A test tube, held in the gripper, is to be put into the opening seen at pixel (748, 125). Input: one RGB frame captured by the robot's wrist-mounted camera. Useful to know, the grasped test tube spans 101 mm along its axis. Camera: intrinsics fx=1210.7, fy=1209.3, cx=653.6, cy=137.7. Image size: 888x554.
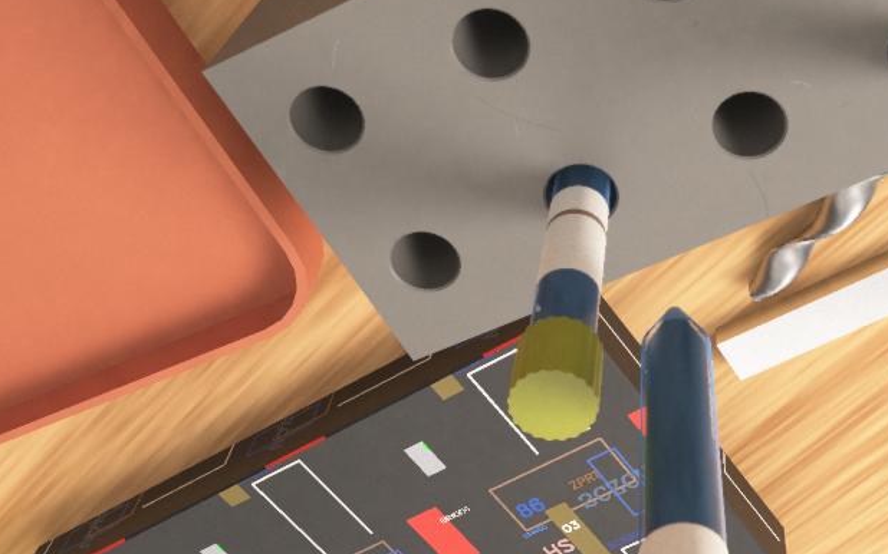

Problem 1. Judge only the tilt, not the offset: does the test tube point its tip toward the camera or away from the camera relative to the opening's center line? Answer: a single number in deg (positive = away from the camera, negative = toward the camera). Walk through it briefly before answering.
Tip at (674, 313)
30 mm back along its center line: (679, 443)
If it were straight, that would be at (674, 453)
The difference has a component of 9.9 px toward the camera
At about 5.95 px/mm, that's 9.9 / 5.95 = 1.7 mm
Its back end leans asin(1.7 / 30) = 3° that way, so its tip points away from the camera
=> 3

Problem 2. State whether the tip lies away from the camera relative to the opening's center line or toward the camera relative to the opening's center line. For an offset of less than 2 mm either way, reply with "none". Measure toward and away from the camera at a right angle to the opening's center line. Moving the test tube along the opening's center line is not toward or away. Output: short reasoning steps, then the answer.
Tip at (674, 313), opening at (748, 125)
Gap along the axis ≈ 37.2 mm
Pushed straight in, it lands at (675, 187)
Its miss has a component of 57.5 px away from the camera
Scale that way ≈ 5.0 px/mm
Offset = 57.5 / 5.0 = 11.5 mm
=> away

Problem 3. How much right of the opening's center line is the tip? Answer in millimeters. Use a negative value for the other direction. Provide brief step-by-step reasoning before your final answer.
Tip at (674, 313), opening at (748, 125)
Gap along the axis ≈ 37.2 mm
Pushed straight in, it lands at (675, 187)
Its miss has a component of 76.9 px left
Scale that way ≈ 5.73 px/mm
Offset = 76.9 / 5.73 = 13.4 mm
=> -13.4

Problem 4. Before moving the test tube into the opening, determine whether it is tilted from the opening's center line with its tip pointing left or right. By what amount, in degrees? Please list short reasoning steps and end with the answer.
Tip at (674, 313)
30 mm back along its center line: (679, 443)
If it were straight, that would be at (674, 453)
The difference has a component of 5.3 px right
At about 7.82 px/mm, that's 5.3 / 7.82 = 0.7 mm
Its back end leans asin(0.7 / 30) = 1° that way, so its tip points left
=> left, 1°
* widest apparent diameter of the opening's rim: 74 px
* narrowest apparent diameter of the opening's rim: 65 px
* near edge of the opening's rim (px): (747, 92)
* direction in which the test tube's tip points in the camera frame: [0.00, -0.42, 0.91]
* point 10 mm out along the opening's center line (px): (752, 153)
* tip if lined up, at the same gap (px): (762, 244)
